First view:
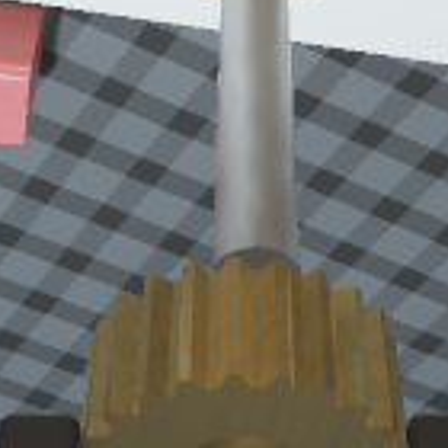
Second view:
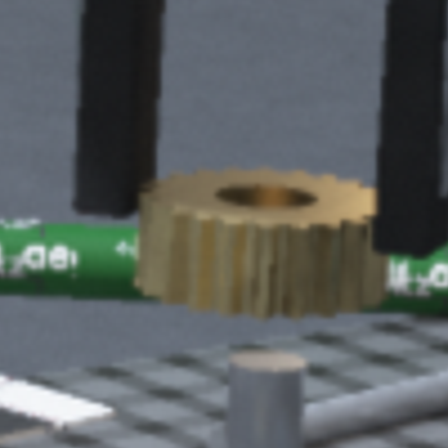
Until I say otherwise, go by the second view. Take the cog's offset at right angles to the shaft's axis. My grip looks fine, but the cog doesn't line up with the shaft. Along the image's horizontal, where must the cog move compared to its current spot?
To the right of it.
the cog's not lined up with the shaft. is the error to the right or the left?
to the left
